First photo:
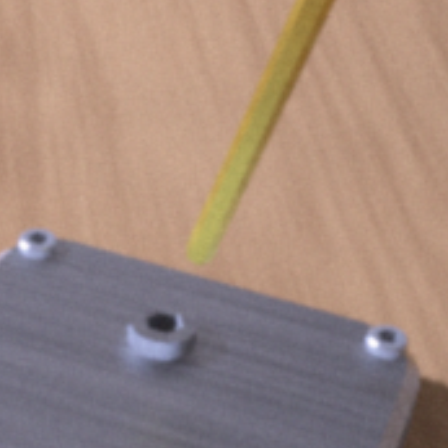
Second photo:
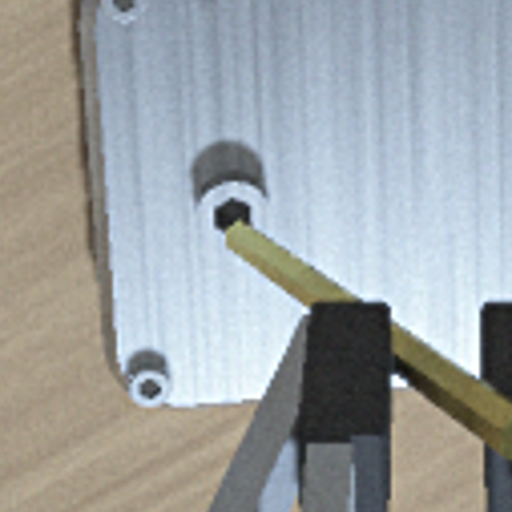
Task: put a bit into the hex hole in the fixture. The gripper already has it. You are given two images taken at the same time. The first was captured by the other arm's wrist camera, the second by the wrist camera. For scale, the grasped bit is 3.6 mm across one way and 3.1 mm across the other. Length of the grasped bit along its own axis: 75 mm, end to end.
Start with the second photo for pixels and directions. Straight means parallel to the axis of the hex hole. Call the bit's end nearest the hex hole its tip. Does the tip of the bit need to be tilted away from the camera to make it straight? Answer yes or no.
no

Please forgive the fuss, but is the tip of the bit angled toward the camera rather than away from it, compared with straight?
No
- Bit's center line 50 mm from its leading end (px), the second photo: (394, 347)
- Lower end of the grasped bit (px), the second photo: (239, 236)
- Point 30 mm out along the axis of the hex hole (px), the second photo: (238, 354)
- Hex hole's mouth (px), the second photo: (233, 216)

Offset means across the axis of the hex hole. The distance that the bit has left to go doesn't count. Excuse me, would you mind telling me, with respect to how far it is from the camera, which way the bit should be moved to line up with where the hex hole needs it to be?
Farther from the camera

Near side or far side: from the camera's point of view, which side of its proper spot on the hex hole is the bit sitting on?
Near side
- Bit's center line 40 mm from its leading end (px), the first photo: (297, 40)
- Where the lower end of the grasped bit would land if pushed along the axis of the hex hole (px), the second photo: (237, 187)
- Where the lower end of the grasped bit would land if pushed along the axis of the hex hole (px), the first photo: (189, 332)
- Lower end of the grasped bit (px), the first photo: (198, 254)
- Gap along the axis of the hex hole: 12.3 mm
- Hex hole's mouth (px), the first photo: (163, 321)

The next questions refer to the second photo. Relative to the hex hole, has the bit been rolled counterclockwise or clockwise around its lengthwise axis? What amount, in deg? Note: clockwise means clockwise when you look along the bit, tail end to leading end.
Can't tell exactly from this view: somewhere between 21° clockwise and 10° counterclockwise. I'd look again from closer, or from another side.
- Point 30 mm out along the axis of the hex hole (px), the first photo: (183, 122)

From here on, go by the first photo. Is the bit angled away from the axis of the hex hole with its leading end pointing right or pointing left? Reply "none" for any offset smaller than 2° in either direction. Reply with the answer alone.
Left

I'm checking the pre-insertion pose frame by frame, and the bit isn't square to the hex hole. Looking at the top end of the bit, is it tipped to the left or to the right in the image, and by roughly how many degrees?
To the right, about 11°
